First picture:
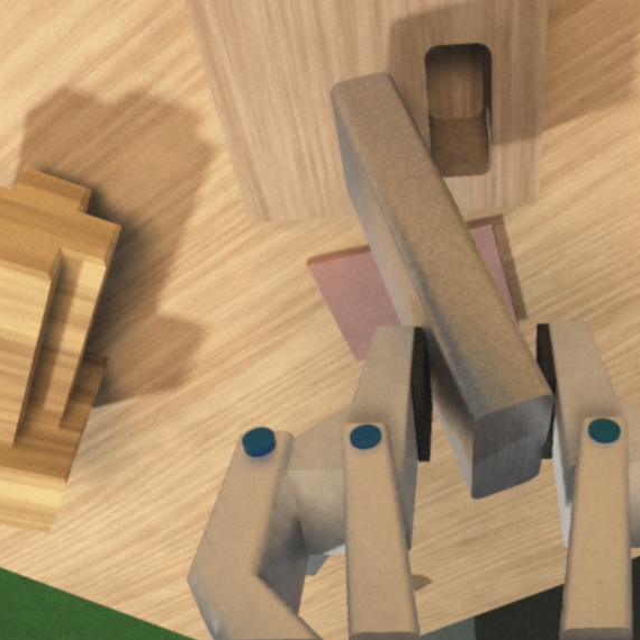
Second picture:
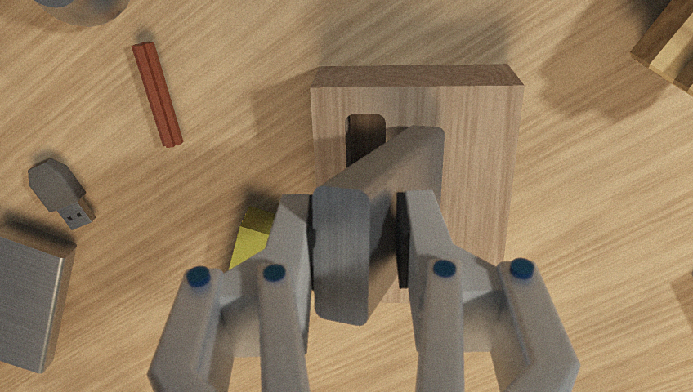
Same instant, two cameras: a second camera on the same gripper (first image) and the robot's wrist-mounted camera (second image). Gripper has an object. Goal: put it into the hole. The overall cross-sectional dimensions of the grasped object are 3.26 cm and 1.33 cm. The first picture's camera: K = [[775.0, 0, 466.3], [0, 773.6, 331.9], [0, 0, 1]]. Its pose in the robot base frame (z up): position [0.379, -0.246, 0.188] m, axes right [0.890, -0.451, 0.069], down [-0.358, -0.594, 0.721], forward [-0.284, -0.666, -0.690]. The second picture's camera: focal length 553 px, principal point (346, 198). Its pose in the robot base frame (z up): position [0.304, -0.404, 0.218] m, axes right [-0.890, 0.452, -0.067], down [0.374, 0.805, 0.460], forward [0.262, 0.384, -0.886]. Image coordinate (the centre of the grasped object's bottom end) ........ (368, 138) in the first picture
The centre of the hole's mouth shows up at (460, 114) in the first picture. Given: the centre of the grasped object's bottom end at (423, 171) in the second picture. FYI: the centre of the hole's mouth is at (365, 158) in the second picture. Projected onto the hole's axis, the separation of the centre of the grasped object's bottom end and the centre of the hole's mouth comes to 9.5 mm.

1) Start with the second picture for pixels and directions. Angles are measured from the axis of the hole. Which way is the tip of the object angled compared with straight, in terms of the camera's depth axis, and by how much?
Away from the camera, 11°
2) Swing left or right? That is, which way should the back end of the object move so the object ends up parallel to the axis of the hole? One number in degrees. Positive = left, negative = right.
-16
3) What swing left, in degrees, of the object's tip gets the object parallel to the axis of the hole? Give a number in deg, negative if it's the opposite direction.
16
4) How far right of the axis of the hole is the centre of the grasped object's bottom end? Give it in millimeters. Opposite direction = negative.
20.7
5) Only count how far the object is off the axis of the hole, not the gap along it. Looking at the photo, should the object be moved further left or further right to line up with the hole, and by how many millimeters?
Further left, 20.7 mm
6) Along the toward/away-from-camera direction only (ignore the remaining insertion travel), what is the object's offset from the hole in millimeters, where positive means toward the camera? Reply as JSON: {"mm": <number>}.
{"mm": -1.8}
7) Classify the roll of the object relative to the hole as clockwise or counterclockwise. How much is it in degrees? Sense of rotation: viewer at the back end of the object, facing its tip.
0 degrees
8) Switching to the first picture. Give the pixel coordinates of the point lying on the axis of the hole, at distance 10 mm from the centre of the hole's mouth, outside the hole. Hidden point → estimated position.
(463, 138)
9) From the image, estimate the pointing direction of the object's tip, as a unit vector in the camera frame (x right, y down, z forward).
[-0.36, -0.78, 0.52]
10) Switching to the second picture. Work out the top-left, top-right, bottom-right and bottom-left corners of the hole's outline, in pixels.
(344, 114), (385, 113), (385, 198), (347, 198)
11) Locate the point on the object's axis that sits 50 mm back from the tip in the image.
(381, 216)
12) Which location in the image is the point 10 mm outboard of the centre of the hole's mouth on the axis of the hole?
(364, 169)
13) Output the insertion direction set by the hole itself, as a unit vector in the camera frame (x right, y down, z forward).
[0.07, -0.46, 0.89]
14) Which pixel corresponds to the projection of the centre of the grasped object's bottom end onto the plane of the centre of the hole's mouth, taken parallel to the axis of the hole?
(422, 161)
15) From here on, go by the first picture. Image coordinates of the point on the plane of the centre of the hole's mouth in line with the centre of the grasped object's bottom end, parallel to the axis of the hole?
(369, 115)
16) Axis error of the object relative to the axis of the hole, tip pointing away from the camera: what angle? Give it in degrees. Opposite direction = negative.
-10
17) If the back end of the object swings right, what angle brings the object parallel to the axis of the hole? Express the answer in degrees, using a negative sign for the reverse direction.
-17
